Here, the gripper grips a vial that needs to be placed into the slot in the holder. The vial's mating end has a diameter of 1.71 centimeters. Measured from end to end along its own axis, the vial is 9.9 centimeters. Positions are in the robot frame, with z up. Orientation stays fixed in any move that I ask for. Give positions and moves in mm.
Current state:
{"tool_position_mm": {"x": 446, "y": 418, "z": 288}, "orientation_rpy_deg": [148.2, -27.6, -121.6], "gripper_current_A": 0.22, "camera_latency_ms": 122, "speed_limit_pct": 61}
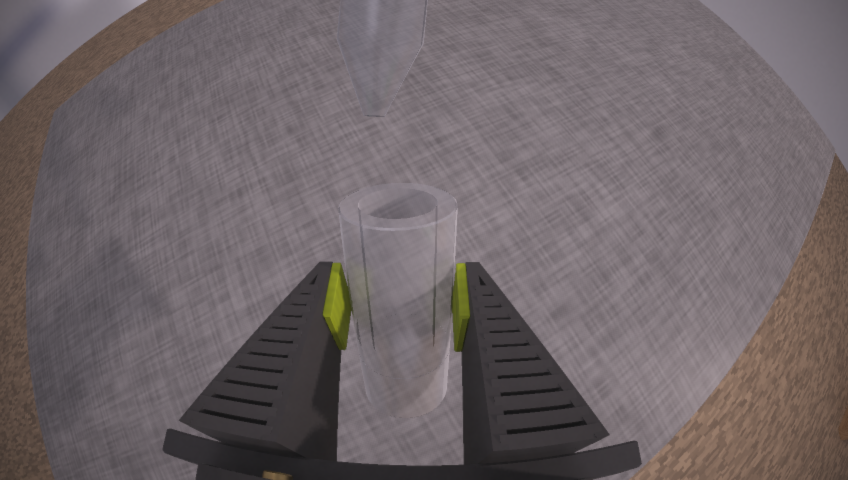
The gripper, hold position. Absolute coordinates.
{"x": 446, "y": 418, "z": 288}
